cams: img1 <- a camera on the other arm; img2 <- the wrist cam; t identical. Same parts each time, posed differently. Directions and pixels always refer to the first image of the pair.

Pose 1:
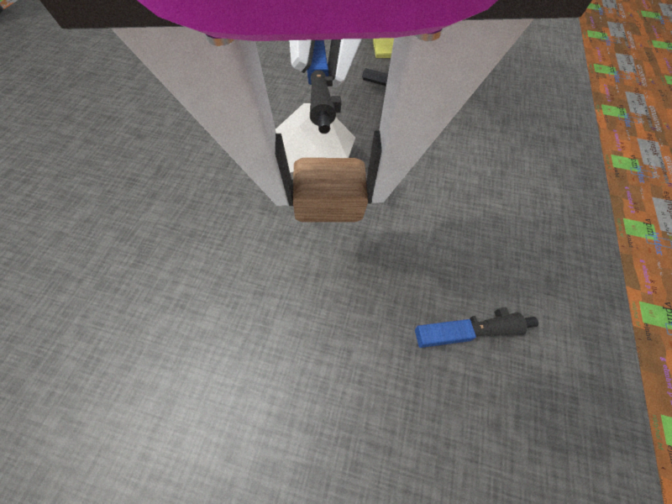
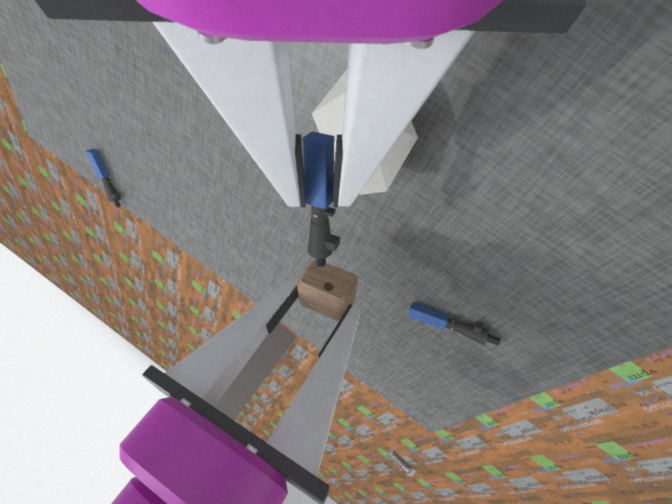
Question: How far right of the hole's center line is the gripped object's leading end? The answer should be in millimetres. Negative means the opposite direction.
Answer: -5
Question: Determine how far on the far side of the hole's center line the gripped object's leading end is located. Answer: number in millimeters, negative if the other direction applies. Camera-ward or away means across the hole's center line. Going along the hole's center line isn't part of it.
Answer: -1
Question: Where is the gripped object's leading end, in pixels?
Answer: [324, 129]
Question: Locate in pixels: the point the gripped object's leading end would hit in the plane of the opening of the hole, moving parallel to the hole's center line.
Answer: [325, 162]

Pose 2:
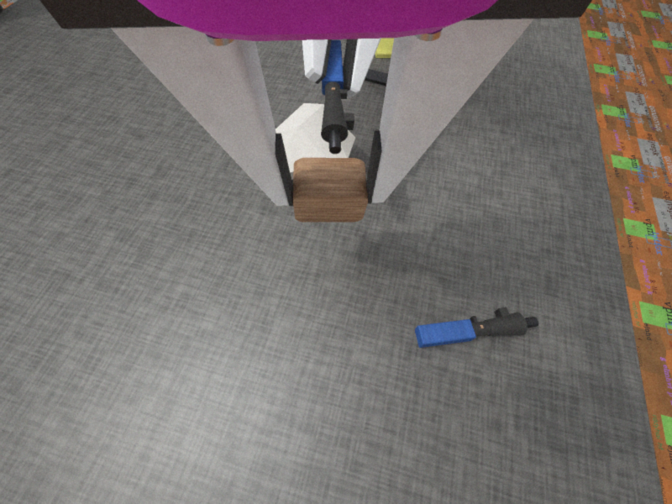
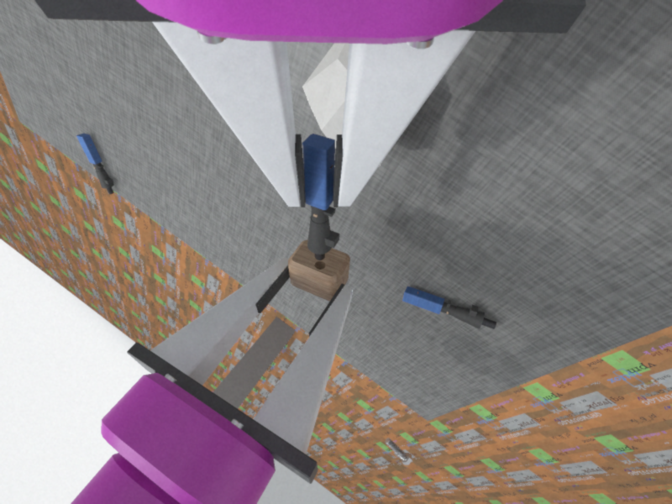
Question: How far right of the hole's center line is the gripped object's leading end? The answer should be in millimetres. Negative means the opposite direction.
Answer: 0
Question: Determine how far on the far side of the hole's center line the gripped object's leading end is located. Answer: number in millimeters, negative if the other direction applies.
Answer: 0
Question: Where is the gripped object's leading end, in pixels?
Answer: [335, 150]
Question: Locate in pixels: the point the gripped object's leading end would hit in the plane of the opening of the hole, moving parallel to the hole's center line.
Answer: [335, 163]

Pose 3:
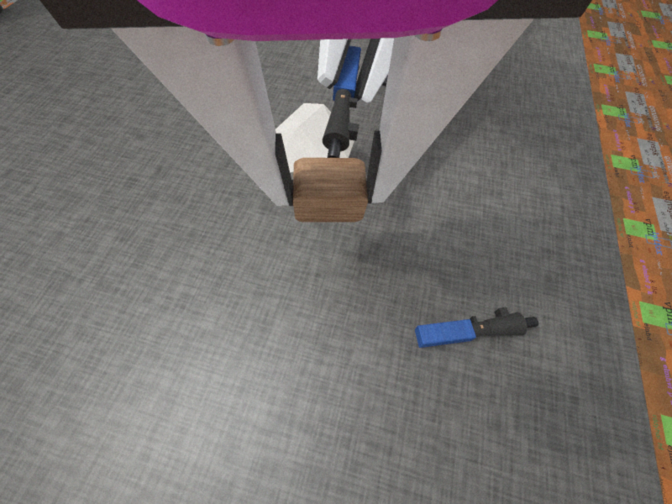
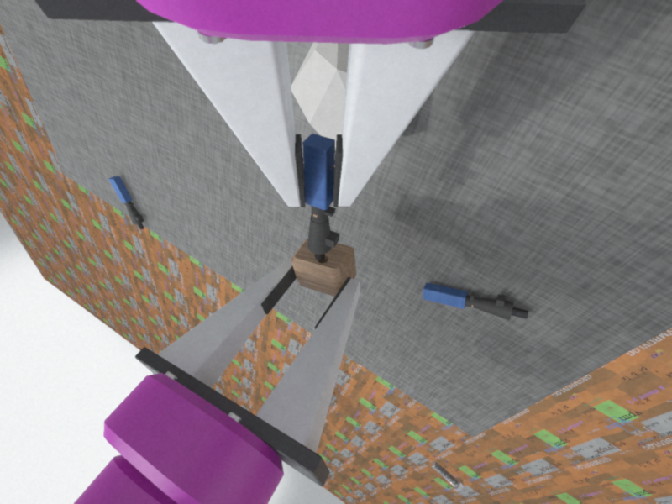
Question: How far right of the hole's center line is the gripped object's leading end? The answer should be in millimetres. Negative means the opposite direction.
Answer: -1
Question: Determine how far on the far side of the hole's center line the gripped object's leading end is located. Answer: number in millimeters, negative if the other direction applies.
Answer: -1
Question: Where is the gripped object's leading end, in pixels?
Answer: [333, 159]
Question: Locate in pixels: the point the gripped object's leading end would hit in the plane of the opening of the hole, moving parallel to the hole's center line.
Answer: [333, 163]

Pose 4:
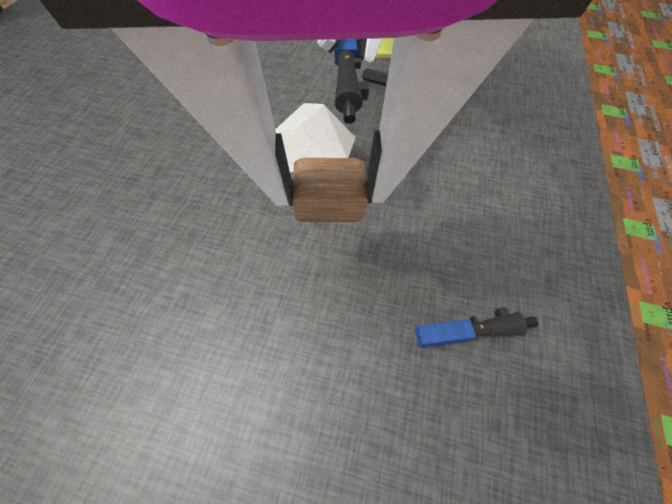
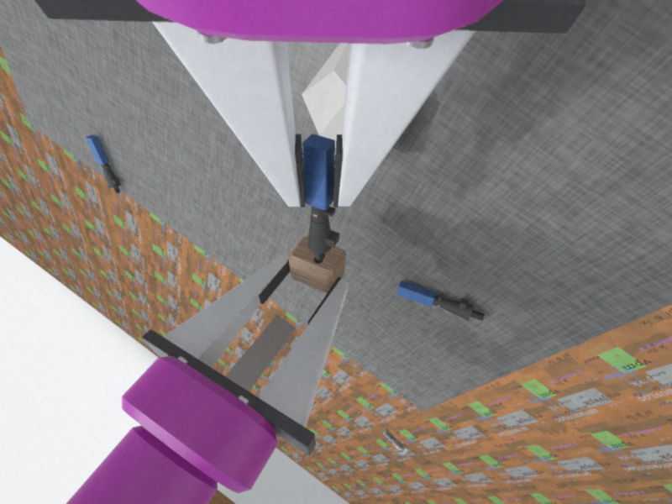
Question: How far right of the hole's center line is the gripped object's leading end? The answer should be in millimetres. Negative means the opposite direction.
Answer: 7
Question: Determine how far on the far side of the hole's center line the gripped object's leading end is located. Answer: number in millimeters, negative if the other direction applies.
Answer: -8
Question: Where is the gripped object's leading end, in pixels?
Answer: [349, 119]
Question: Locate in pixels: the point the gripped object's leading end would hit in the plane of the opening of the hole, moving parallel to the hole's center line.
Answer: [351, 150]

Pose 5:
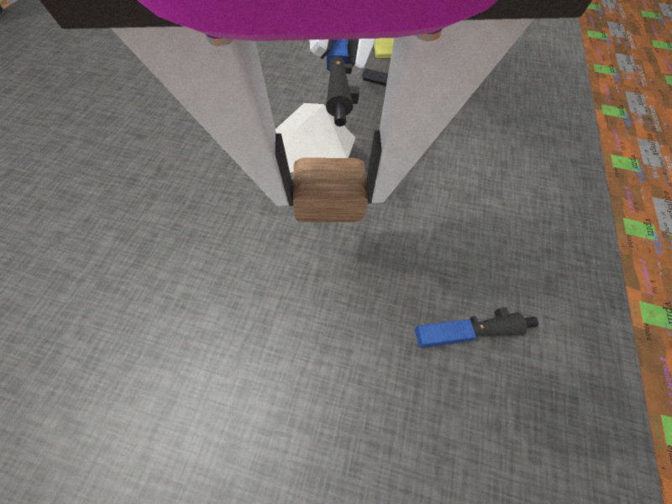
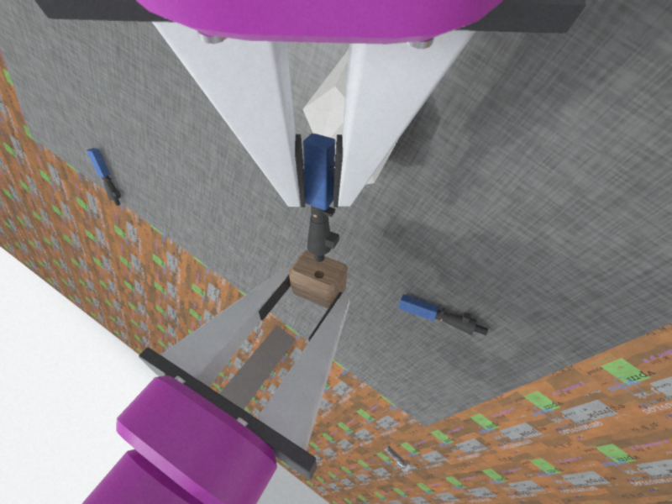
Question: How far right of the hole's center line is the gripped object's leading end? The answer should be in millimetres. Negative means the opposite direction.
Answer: 3
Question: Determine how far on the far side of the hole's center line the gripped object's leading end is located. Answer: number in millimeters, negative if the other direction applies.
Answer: -4
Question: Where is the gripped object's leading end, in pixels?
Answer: [340, 122]
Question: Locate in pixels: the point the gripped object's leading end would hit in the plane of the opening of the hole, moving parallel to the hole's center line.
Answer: [342, 158]
